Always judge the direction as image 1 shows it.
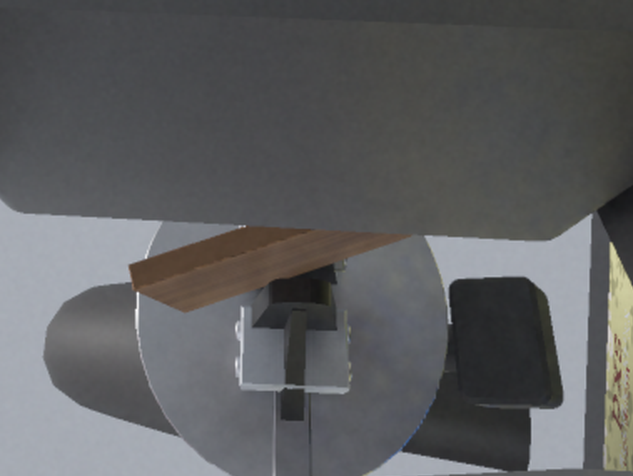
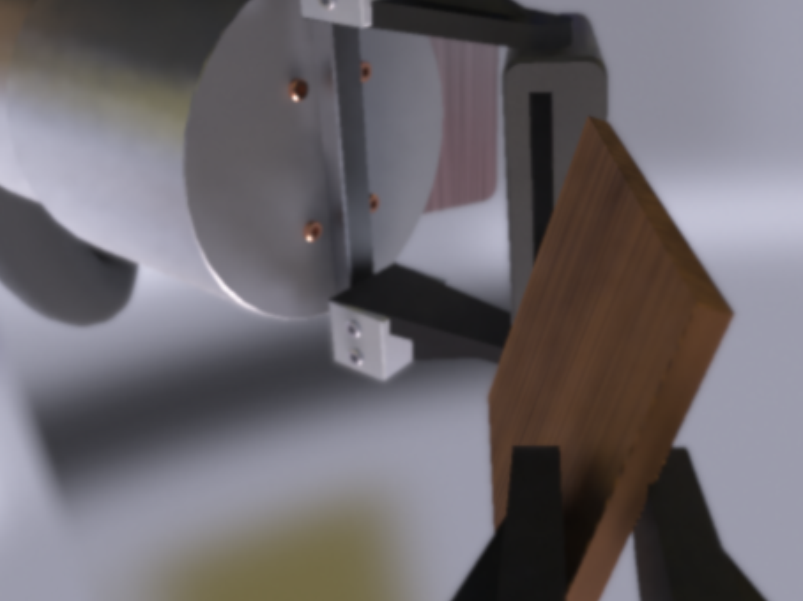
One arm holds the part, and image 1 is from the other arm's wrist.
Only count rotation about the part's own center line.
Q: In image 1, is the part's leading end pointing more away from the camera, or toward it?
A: Toward
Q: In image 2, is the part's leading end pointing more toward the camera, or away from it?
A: Away
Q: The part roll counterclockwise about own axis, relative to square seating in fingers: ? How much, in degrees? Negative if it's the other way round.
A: +19
